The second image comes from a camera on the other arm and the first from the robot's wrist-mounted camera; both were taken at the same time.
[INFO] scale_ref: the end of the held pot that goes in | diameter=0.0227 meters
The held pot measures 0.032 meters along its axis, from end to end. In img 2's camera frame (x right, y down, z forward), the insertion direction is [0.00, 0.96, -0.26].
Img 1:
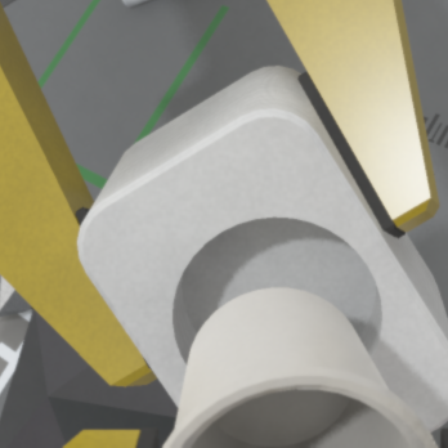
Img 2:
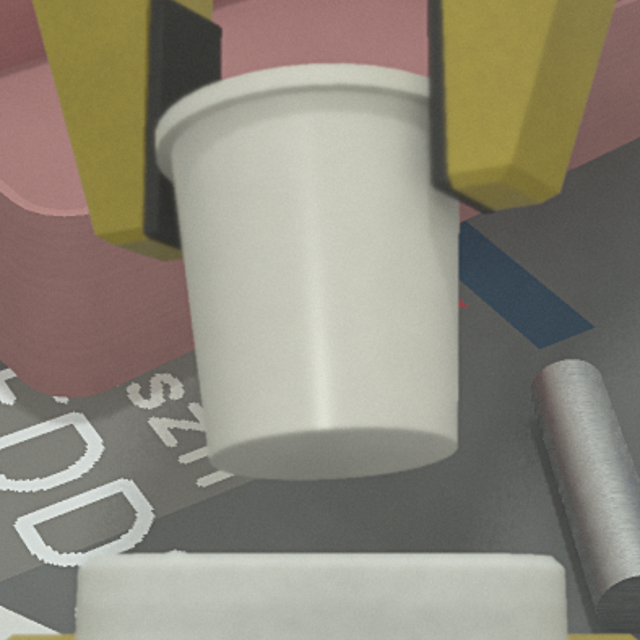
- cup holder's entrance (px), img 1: [277, 318]
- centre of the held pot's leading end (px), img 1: [276, 369]
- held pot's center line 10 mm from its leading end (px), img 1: [282, 408]
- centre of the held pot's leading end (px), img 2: [333, 455]
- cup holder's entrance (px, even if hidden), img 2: [316, 567]
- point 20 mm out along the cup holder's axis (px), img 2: [316, 343]
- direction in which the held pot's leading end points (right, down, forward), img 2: [0.06, 0.93, -0.35]
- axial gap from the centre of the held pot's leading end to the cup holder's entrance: 10.1 mm
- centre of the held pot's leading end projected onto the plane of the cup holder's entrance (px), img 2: [333, 568]
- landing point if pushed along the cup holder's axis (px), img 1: [277, 338]
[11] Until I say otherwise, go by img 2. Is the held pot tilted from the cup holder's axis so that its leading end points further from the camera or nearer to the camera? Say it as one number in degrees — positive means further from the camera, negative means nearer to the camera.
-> -5
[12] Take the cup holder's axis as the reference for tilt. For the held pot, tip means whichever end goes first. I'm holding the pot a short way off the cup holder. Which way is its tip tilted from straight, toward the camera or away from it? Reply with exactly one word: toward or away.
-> toward
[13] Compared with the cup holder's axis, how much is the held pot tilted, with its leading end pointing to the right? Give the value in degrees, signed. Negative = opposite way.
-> 3
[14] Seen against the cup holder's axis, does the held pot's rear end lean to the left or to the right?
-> left
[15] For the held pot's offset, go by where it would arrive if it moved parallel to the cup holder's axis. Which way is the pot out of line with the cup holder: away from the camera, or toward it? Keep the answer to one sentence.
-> It is out of line away from the camera.
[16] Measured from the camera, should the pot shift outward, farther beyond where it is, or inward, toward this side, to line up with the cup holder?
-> Inward
